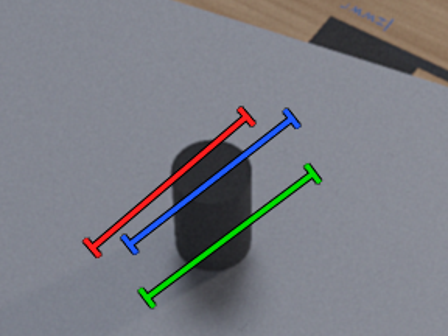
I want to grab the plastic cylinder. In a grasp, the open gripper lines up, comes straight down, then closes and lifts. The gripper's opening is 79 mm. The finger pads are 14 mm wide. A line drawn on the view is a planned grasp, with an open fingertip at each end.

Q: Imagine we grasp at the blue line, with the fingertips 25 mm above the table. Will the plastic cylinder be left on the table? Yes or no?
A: No
